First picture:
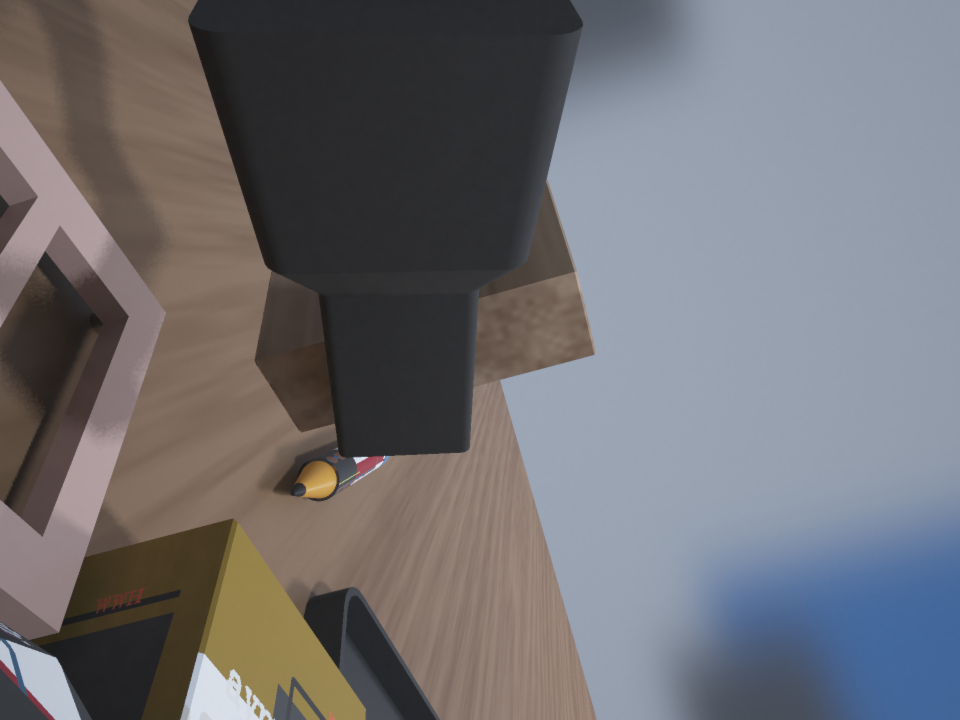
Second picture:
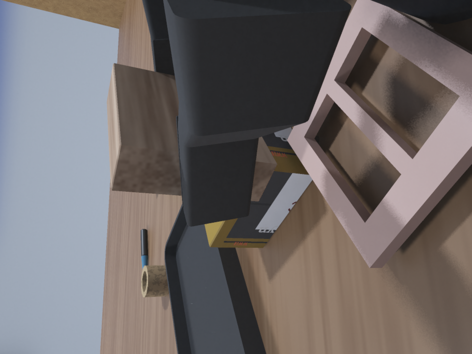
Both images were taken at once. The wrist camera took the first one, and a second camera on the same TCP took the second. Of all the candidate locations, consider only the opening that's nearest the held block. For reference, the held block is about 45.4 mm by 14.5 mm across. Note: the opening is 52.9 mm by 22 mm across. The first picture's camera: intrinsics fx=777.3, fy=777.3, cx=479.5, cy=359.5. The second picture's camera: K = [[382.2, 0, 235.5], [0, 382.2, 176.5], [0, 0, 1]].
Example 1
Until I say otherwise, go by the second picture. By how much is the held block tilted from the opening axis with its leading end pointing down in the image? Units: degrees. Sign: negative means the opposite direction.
0.1

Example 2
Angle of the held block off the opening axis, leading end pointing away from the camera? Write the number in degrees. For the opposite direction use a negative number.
-0.4

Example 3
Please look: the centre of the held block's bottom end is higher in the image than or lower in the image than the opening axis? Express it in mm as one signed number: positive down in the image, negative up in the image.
1
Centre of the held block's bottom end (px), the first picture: (292, 299)
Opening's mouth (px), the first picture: (52, 365)
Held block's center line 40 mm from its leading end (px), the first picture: (536, 229)
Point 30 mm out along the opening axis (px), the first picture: (221, 316)
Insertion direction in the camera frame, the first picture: [-0.96, 0.26, 0.11]
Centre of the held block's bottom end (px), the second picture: (246, 139)
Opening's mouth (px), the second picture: (344, 152)
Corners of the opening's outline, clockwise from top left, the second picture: (327, 93), (401, 174), (364, 222), (304, 136)
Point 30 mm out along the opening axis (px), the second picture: (276, 142)
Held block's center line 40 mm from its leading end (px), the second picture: (124, 121)
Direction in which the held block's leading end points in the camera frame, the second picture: [0.90, 0.09, 0.42]
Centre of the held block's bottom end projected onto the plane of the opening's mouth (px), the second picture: (343, 153)
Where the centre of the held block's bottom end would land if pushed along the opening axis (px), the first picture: (54, 368)

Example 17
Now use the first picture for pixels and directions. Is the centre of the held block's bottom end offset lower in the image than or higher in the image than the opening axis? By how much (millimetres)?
0 mm
